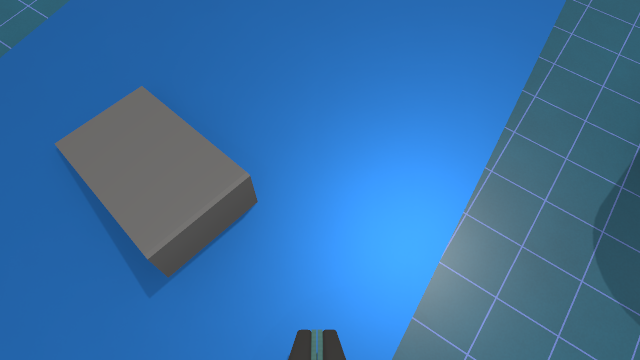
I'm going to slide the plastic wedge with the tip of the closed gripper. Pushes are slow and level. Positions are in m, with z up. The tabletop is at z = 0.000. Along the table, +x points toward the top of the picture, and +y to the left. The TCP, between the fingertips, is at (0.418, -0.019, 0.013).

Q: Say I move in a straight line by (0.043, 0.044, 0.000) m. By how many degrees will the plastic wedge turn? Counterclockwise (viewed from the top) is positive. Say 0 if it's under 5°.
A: 0
